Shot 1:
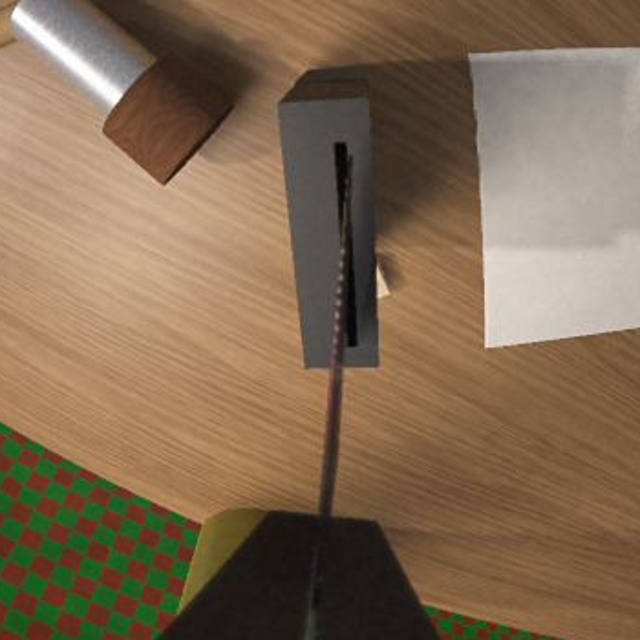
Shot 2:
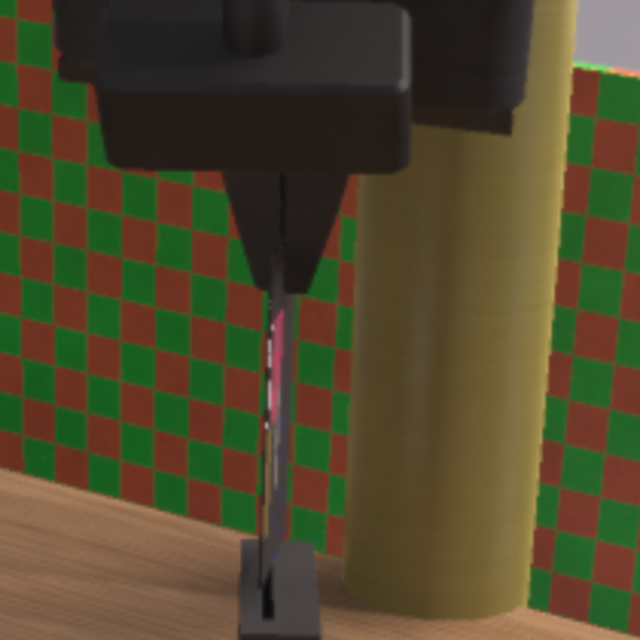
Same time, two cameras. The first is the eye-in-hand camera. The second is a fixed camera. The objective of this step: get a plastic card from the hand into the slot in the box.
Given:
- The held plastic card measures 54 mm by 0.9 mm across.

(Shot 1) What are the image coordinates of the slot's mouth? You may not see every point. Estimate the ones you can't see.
[347, 252]

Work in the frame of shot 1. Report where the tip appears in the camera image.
[341, 263]

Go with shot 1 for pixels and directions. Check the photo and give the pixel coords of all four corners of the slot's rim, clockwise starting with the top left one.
[333, 142], [346, 141], [358, 346], [346, 347]

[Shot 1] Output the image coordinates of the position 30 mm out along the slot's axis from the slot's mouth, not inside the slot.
[343, 312]

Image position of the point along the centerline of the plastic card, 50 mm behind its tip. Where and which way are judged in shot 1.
[331, 405]

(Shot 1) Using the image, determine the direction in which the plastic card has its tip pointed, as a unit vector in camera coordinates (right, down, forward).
[0.07, -0.51, 0.86]

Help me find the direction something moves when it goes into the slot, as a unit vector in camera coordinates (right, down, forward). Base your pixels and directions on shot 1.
[0.07, -0.47, 0.88]

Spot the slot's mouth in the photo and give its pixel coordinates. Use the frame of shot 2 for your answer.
[267, 582]

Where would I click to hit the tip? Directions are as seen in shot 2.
[272, 560]

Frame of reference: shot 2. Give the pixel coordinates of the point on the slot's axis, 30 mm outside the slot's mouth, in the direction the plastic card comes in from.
[270, 477]

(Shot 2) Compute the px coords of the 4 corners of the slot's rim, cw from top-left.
[260, 547], [271, 548], [274, 620], [262, 619]

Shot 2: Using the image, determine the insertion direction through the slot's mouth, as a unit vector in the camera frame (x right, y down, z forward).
[-0.10, 0.90, 0.41]

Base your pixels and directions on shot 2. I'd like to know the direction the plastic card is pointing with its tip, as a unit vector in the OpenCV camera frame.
[-0.10, 0.92, 0.37]

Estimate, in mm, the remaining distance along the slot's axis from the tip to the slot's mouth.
6.4 mm

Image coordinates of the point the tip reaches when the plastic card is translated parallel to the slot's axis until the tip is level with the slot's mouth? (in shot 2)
[271, 582]

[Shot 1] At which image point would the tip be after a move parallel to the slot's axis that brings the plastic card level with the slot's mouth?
[342, 252]

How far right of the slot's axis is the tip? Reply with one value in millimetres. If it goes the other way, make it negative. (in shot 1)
-1.2

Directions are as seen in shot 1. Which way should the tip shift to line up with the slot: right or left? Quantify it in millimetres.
right, 1.2 mm

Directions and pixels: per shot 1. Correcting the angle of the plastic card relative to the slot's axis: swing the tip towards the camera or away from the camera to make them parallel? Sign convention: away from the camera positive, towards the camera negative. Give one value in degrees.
3

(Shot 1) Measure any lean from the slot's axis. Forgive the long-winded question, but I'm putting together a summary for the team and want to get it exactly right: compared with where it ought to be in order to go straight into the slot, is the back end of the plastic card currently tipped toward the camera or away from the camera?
Away

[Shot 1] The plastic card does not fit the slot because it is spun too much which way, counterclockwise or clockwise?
clockwise

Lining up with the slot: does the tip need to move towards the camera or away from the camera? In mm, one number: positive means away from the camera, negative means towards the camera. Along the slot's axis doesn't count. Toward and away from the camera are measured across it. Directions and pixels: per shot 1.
-0.2
